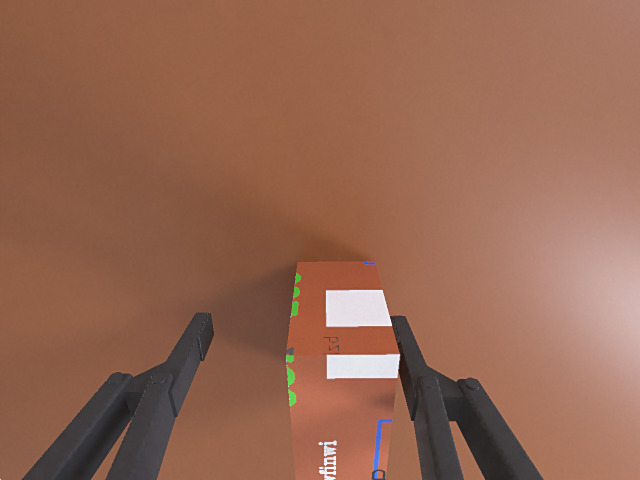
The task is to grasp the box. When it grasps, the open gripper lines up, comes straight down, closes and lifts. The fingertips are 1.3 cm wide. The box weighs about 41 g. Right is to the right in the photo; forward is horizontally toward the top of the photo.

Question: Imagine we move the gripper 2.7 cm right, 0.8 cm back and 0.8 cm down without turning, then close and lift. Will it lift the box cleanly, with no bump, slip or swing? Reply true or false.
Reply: true
